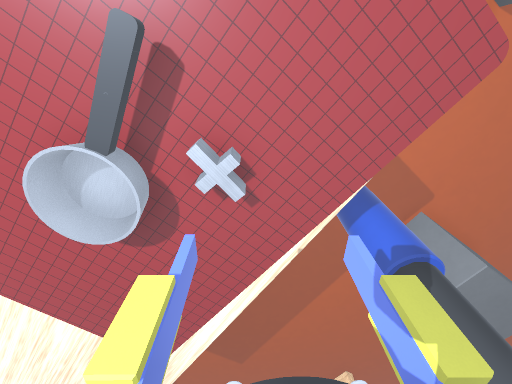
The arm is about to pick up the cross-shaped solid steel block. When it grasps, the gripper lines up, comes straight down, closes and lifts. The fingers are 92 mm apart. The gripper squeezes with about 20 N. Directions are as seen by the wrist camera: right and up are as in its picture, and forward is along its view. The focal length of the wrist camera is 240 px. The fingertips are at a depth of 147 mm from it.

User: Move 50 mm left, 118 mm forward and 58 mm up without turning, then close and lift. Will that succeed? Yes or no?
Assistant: Yes

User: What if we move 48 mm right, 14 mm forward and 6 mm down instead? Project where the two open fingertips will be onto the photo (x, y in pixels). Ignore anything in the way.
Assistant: [273, 251] and [409, 251]

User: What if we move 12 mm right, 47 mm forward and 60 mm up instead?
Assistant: [226, 159] and [339, 161]

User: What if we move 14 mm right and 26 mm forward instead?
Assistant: [225, 239] and [352, 239]

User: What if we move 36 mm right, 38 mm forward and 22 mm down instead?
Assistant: [255, 264] and [373, 264]
